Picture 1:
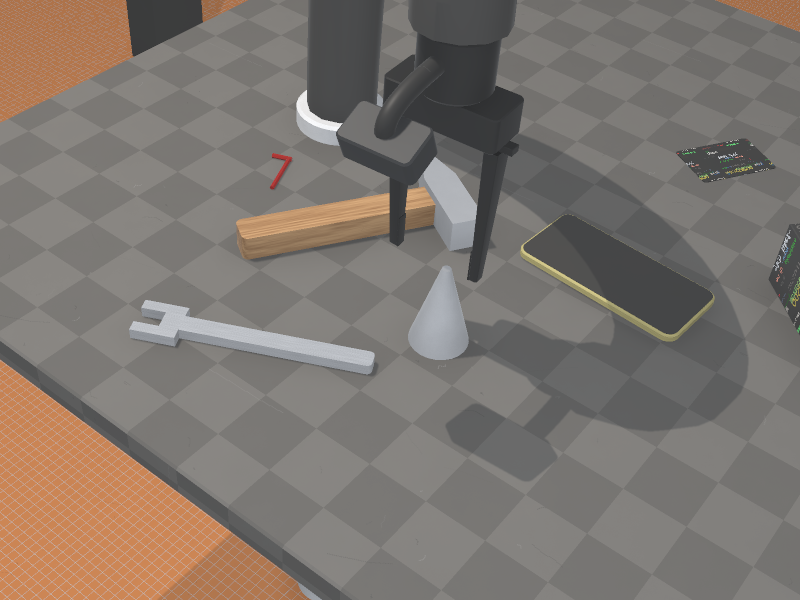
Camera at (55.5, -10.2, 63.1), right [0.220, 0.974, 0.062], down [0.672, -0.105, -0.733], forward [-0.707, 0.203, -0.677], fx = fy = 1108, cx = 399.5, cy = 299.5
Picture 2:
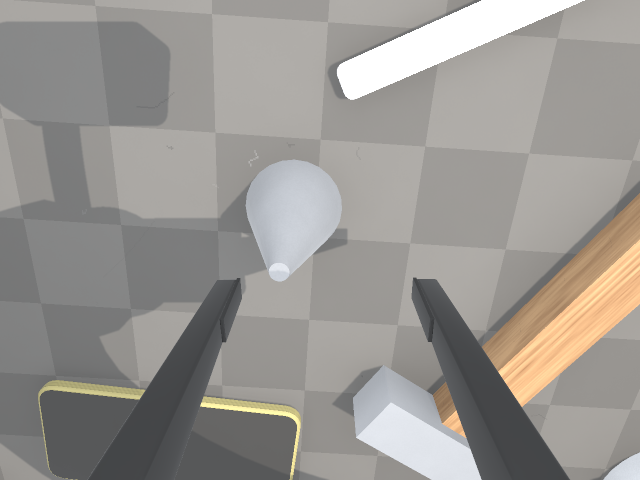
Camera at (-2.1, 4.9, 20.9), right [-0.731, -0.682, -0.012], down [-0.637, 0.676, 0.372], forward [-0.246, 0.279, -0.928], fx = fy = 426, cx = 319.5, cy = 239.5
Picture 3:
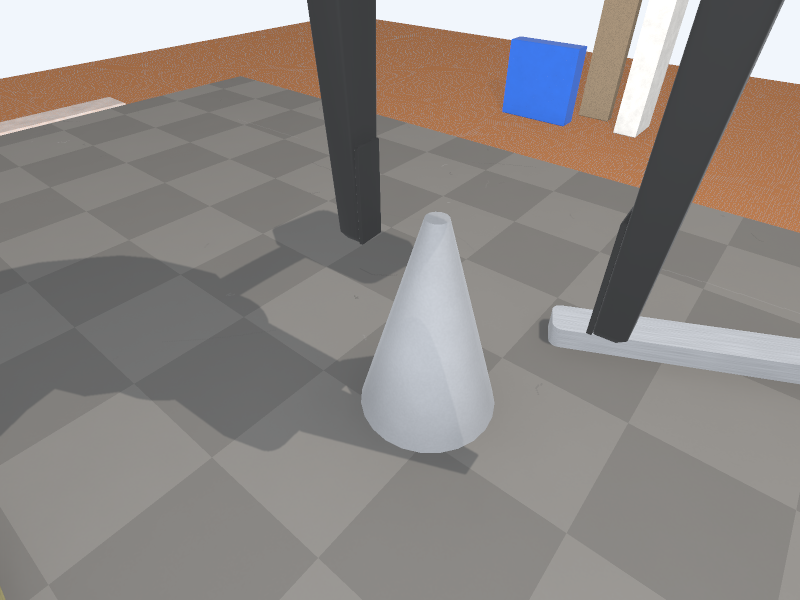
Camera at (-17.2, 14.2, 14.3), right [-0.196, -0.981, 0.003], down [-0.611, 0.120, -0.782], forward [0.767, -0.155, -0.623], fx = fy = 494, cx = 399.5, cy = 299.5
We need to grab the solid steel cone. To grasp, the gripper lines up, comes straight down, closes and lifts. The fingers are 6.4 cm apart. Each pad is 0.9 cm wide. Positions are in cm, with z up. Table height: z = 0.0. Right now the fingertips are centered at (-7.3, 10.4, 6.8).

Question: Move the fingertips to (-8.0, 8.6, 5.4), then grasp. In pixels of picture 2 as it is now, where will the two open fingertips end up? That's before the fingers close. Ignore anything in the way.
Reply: (289, 253) and (451, 252)

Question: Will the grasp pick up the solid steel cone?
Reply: No
